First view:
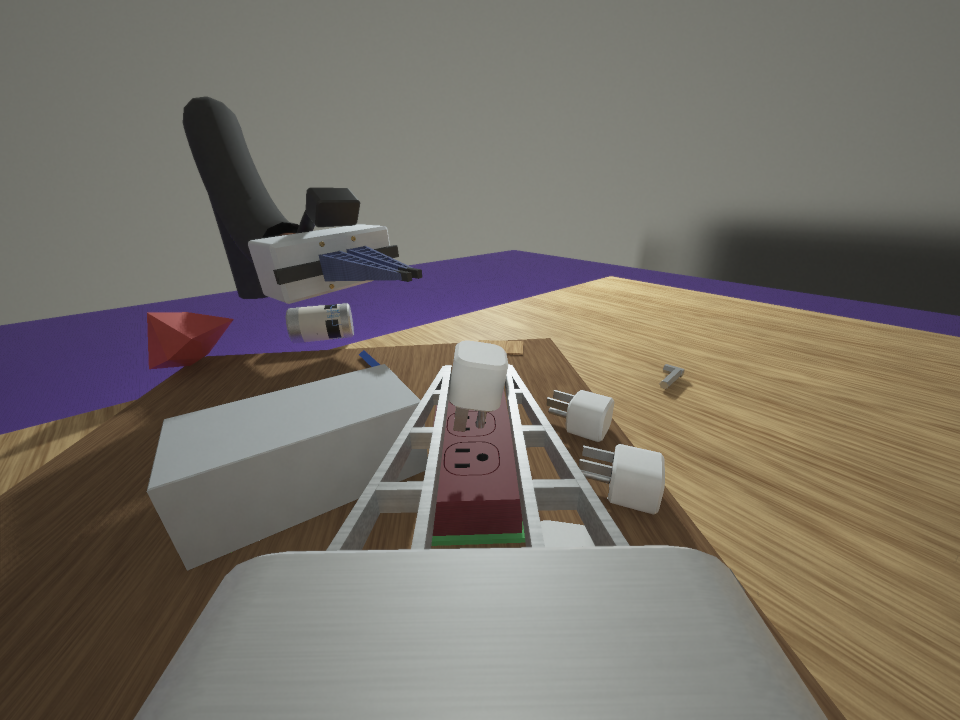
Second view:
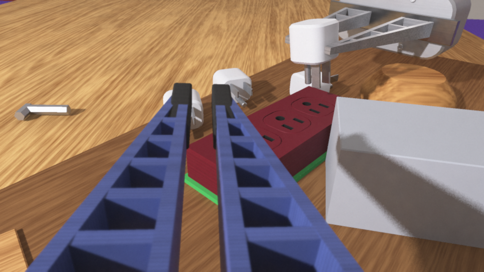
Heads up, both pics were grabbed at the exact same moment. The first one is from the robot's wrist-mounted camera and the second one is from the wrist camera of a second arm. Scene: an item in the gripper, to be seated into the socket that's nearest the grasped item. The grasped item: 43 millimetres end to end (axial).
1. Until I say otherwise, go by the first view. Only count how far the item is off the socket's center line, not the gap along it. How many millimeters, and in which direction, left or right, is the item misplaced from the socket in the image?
1 mm, left
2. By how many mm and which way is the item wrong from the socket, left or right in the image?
1 mm left
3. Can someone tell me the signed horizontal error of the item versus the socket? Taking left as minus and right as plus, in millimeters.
-1 mm
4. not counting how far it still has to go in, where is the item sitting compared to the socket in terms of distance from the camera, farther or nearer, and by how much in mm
farther, 4 mm
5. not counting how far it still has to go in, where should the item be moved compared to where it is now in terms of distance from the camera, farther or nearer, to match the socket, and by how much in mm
nearer, 4 mm
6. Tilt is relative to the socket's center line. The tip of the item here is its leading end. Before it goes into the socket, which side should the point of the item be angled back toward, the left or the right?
It should be angled back toward the right.
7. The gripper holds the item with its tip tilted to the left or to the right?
The tip is tilted to the left.
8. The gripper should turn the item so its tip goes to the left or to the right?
So the tip goes to the right.
